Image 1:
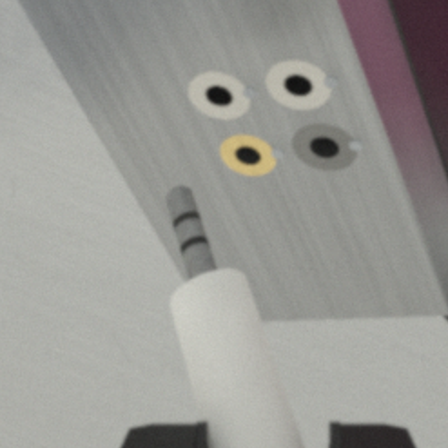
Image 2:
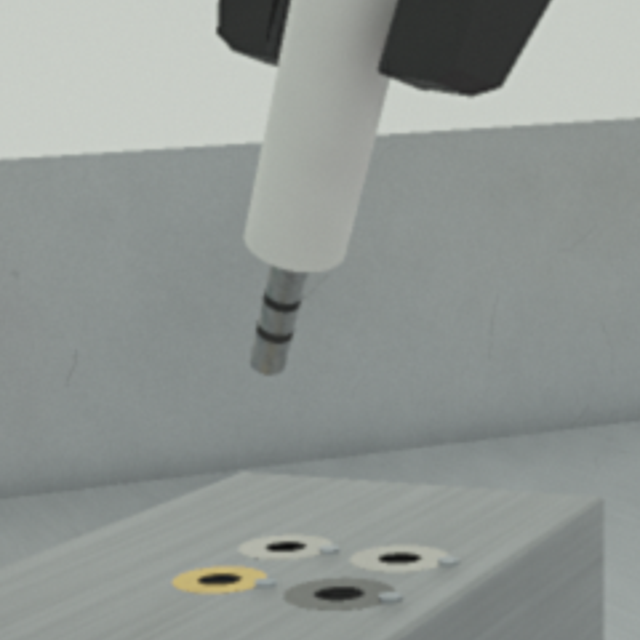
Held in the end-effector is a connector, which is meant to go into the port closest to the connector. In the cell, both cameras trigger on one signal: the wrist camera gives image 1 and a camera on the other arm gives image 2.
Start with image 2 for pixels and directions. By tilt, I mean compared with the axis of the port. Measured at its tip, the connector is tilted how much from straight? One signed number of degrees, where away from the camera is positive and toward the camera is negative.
+29°

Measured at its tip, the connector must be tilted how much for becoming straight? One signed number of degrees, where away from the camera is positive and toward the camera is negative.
-29°

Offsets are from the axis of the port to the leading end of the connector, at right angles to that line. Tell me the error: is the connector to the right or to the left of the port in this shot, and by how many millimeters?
To the left, 1.0 millimeters

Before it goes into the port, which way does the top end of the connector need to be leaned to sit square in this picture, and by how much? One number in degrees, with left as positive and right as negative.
13°

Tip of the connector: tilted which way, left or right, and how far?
13° to the left

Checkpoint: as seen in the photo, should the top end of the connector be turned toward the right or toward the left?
left
